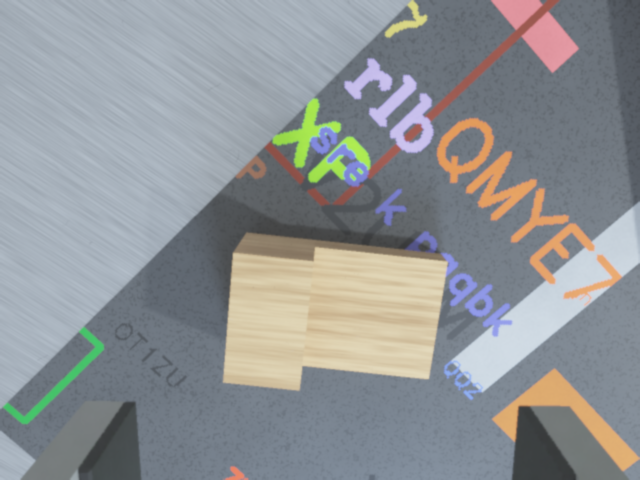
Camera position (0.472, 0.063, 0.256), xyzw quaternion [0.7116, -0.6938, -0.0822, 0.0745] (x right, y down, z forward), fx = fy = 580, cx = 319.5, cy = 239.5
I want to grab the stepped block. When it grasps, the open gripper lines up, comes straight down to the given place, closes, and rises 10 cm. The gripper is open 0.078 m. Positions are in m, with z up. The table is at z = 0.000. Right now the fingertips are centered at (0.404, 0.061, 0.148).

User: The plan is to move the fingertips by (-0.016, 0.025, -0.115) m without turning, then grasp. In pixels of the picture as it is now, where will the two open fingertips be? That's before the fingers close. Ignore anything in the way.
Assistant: (170, 319) and (360, 321)

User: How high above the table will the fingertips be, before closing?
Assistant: 0.033 m

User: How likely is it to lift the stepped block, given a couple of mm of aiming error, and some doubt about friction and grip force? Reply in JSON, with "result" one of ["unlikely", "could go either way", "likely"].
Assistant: {"result": "likely"}
